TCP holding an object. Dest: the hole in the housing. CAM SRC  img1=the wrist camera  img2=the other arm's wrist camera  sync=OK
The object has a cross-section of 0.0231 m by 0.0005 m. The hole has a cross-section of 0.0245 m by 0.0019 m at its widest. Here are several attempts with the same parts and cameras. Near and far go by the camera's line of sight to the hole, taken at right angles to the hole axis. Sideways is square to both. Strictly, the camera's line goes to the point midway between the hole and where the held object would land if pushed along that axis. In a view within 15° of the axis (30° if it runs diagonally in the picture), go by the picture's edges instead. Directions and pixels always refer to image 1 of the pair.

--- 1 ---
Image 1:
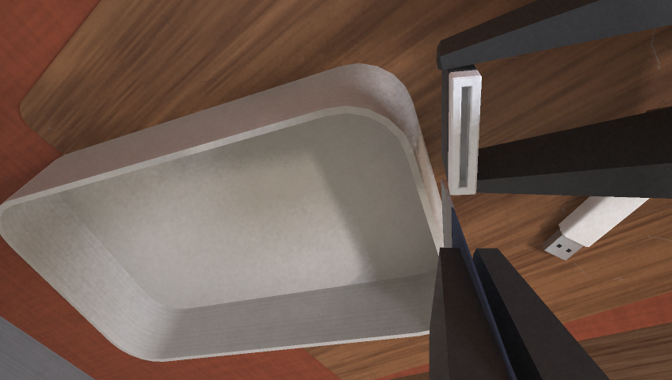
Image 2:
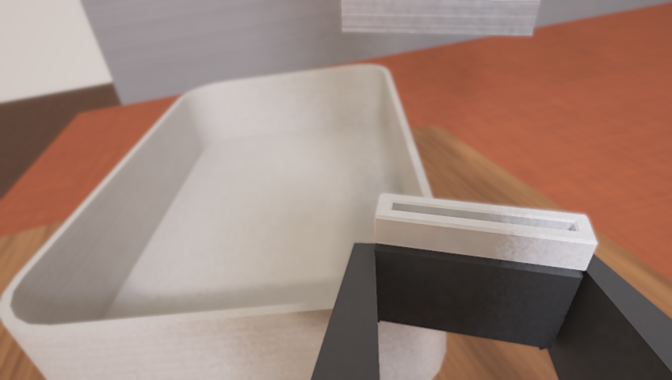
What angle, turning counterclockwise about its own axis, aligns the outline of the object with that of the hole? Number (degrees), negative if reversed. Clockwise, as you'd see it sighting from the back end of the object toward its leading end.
-2
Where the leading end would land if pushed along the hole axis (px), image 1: (435, 177)
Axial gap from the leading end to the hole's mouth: 22 mm

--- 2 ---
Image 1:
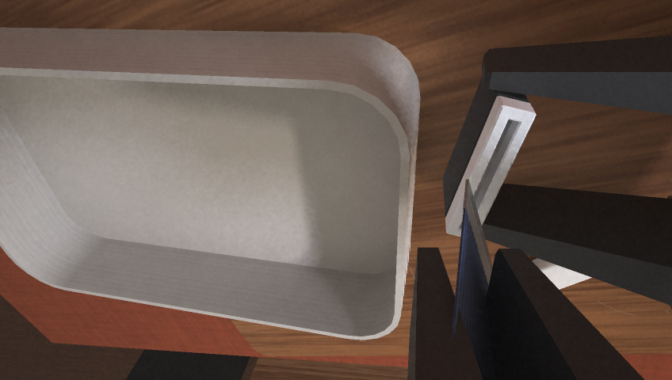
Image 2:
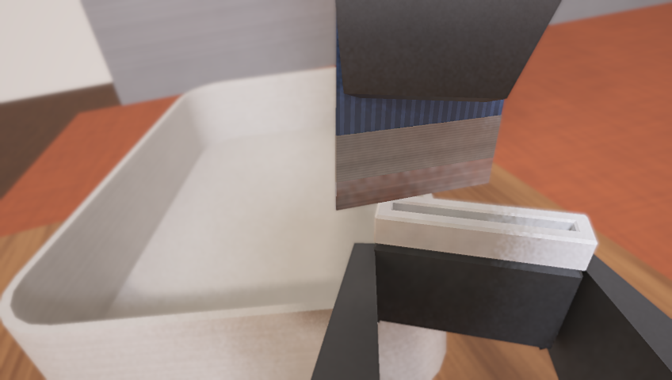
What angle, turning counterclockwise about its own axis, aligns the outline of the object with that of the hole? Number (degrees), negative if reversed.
-33
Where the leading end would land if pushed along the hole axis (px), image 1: (479, 220)
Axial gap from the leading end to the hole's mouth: 4 mm

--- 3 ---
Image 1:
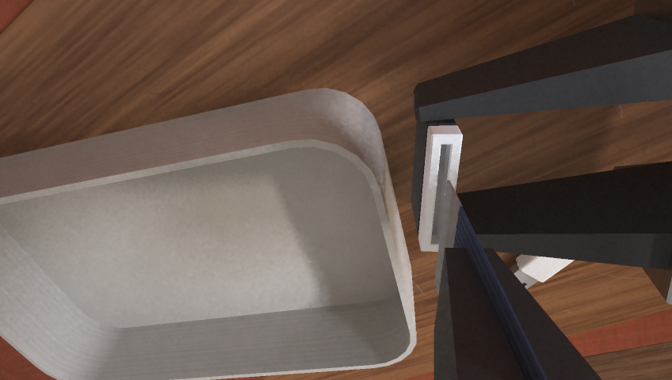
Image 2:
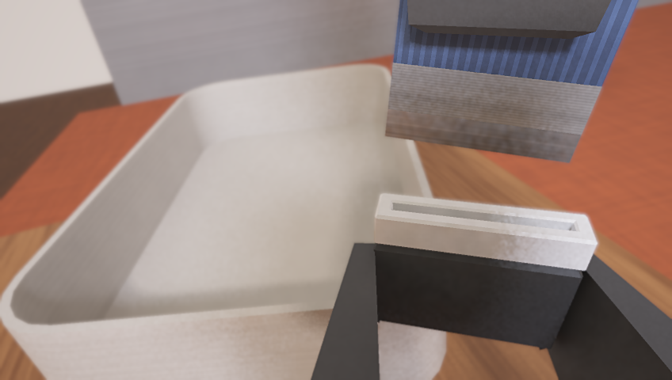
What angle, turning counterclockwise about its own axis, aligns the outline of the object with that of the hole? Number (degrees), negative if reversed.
1
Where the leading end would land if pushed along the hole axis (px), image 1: (434, 207)
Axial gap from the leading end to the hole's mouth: 10 mm

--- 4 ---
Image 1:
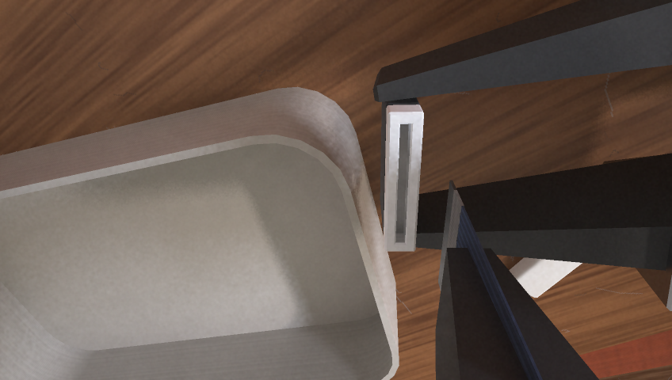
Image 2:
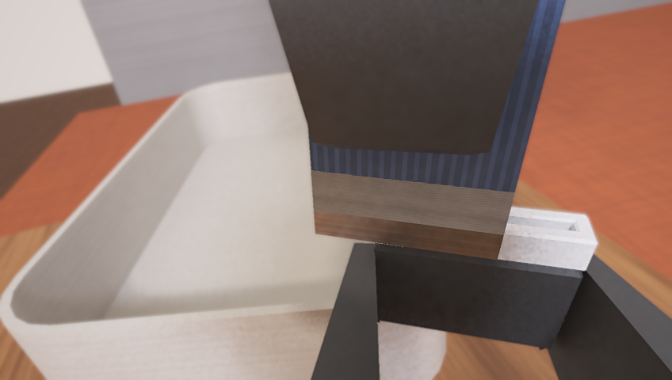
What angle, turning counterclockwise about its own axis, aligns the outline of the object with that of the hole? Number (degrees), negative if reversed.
1
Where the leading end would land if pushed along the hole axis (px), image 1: (444, 233)
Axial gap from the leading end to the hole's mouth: 0 mm

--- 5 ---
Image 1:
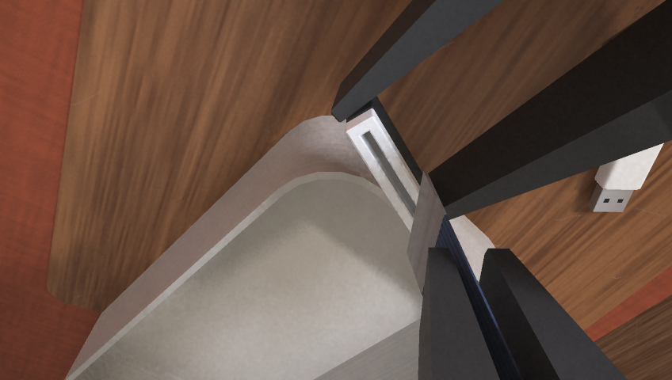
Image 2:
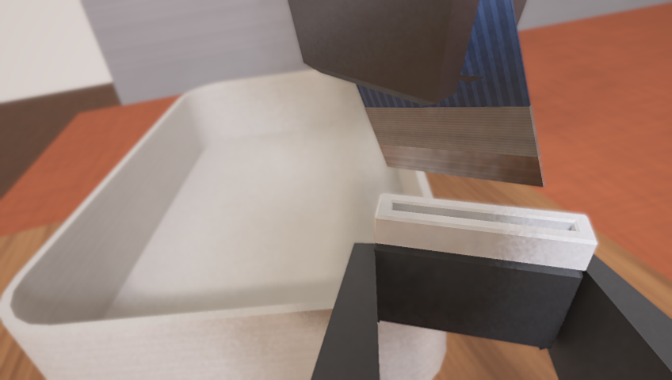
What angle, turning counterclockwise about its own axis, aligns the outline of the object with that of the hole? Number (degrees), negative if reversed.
31
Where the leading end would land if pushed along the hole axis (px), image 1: (411, 197)
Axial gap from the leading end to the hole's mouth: 7 mm
